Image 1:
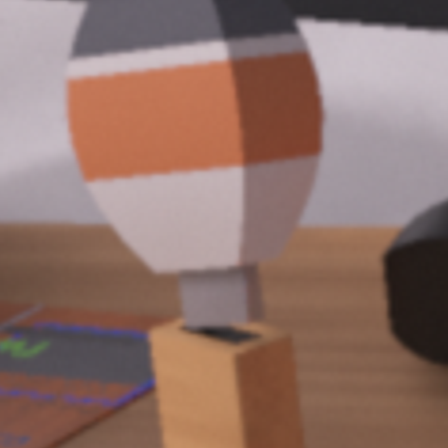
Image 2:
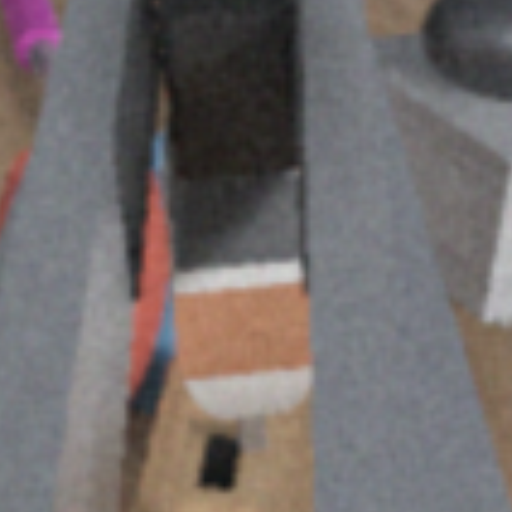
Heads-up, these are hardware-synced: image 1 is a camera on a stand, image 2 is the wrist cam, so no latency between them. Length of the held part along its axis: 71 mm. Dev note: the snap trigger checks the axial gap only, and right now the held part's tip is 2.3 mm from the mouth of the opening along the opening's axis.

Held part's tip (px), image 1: [225, 324]
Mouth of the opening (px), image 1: [220, 332]
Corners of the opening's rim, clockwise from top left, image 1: [175, 328], [203, 318], [265, 335], [237, 345]
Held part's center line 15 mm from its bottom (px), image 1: [204, 175]
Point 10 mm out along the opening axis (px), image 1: [208, 238]
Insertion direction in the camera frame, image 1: [0.05, 0.93, 0.37]
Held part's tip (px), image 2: [250, 422]
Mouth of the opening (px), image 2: [220, 462]
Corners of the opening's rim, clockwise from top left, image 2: [206, 432], [244, 437], [234, 493], [194, 488]
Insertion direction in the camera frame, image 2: [-0.14, 0.88, 0.45]
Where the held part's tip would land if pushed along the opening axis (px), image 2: [248, 441]
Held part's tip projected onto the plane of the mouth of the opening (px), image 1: [228, 345]

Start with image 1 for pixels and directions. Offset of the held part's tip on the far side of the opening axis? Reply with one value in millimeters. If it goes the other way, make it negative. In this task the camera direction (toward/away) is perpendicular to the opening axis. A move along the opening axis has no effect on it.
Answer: -5

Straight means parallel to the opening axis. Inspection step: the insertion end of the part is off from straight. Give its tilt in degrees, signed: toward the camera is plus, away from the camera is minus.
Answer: 13.7°

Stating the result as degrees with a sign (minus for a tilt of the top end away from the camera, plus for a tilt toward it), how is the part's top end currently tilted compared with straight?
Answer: -13.7°

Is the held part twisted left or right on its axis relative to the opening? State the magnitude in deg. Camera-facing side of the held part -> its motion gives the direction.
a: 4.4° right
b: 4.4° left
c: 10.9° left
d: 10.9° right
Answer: d

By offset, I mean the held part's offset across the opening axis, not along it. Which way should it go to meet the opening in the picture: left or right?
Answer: Left
